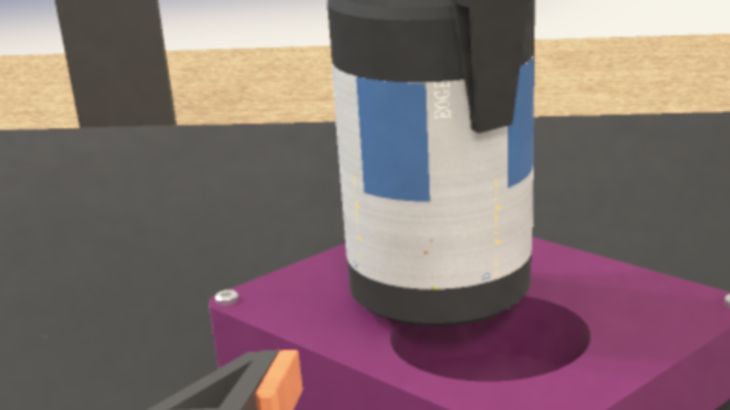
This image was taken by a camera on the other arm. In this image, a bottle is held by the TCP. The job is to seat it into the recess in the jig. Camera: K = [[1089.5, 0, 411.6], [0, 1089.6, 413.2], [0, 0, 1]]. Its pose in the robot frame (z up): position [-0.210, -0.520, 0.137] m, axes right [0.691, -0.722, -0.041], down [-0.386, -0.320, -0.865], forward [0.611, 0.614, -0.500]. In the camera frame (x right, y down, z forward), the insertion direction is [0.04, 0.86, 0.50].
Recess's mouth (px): (489, 334)
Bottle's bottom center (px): (440, 288)
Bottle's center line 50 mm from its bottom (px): (433, 90)
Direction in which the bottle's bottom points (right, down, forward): [0.04, 0.85, 0.53]
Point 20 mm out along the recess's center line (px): (489, 256)
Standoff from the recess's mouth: 4 mm
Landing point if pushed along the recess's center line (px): (440, 304)
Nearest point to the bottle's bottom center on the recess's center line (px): (489, 317)
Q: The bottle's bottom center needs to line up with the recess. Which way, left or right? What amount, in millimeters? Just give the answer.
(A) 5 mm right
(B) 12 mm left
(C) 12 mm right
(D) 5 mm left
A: C
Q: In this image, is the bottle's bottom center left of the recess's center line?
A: Yes
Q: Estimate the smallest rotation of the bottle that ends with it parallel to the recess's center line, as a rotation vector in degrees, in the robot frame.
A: [-1, 1, 0]
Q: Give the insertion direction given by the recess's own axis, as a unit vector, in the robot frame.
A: [0.00, 0.00, -1.00]
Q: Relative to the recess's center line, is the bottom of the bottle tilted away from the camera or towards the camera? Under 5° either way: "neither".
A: neither
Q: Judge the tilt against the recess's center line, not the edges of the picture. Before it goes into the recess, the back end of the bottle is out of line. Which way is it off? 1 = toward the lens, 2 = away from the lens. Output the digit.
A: 1
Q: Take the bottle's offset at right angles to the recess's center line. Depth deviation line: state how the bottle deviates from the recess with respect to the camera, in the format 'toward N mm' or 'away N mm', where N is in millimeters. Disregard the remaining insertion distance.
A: away 18 mm
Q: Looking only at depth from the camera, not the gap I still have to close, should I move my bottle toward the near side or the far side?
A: Toward the near side.
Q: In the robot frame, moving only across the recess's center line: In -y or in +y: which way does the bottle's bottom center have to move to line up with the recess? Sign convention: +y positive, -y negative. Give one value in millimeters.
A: -21
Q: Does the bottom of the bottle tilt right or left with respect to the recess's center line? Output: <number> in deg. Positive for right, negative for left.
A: 0
